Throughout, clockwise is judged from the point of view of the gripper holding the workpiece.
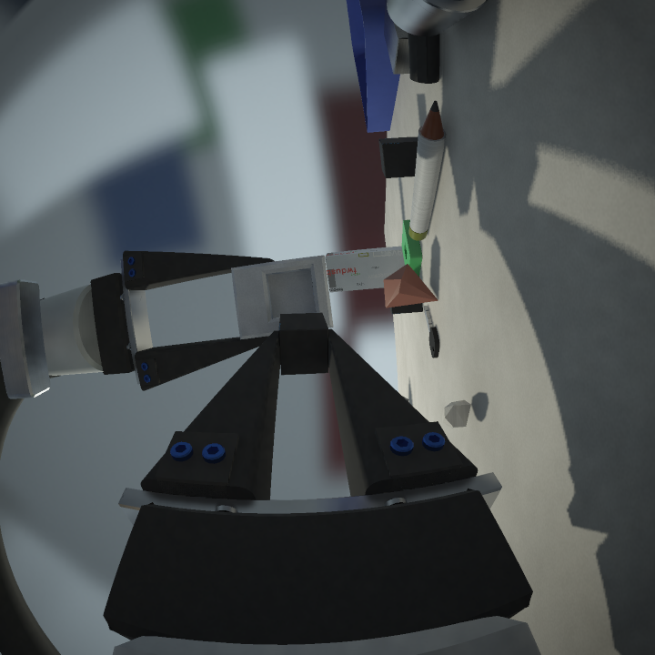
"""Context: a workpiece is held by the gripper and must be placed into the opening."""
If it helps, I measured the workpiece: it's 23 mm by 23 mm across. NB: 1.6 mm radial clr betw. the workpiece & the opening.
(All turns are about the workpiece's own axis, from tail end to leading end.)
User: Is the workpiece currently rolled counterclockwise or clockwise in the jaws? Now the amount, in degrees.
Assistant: 0°
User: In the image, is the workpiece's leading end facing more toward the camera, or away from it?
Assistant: Away
